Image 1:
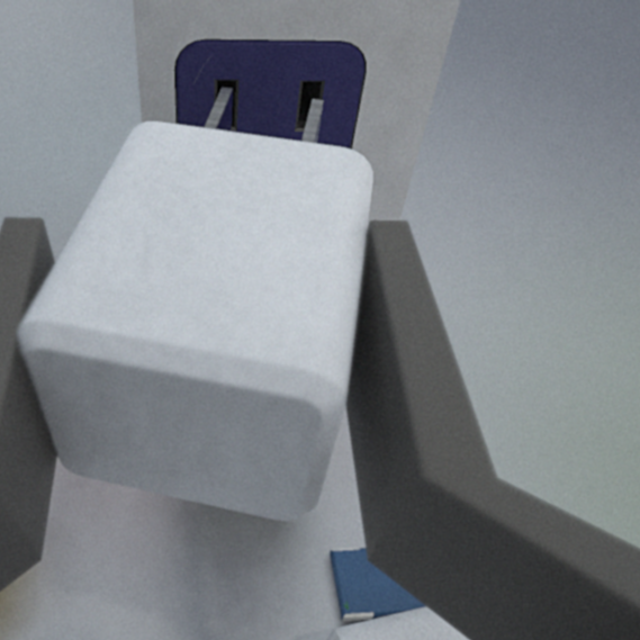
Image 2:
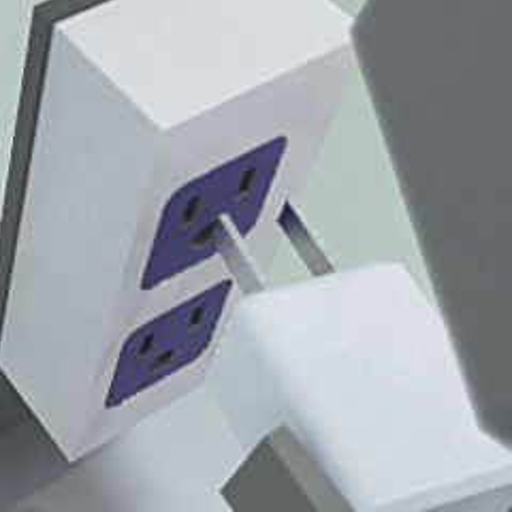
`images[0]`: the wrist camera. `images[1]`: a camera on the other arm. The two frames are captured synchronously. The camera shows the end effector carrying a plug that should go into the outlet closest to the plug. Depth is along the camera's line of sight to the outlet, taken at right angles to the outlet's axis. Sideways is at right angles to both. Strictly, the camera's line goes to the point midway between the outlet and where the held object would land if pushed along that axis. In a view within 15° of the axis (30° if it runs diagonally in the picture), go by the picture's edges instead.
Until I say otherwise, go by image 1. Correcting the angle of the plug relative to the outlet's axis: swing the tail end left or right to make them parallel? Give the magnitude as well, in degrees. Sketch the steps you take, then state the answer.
Tip at [268, 144]
50 mm back along its center line: [179, 424]
If it were straight, that would be at [300, 427]
The difference has a component of 120.1 px left
At about 10.25 px/mm, that's 120.1 / 10.25 = 11.7 mm
Its tail end leans asin(11.7 / 50) = 14° that way, so its tip points right
=> right, 14°
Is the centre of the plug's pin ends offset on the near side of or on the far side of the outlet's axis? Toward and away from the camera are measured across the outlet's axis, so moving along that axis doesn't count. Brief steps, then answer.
Image 1: tip at [268, 144], outlet at [265, 136]
Image 2: tip at [243, 233], outlet at [212, 215]
Let g be the gap along the axis, d the offset away from image 1's camera, and s the offset to the right in image 1
s ≈ 0.3 mm
In image 1 it looks 1.1 mm out along the axis: 0.52 g + 0.86 d = 1.1
In image 2 it looks 5.5 mm out along the axis: 0.93 g + 0.32 d + 0.16 s = 5.5
Solving: g = 6.8 mm, d = -2.9 mm
=> near side
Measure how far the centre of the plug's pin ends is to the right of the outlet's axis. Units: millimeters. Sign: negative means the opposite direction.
0.3
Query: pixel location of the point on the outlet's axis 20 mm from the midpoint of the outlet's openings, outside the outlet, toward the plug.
[273, 214]
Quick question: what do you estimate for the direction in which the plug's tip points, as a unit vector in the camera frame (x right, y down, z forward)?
[0.23, -0.73, 0.64]
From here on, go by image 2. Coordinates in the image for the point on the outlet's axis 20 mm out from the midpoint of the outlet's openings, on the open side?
[297, 300]
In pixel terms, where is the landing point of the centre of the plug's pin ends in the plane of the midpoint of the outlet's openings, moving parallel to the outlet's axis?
[215, 205]
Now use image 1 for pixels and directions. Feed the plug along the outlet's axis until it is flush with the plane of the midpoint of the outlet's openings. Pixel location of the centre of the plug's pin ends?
[265, 120]
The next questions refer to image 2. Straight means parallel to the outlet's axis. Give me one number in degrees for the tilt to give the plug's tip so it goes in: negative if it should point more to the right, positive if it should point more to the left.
+12°
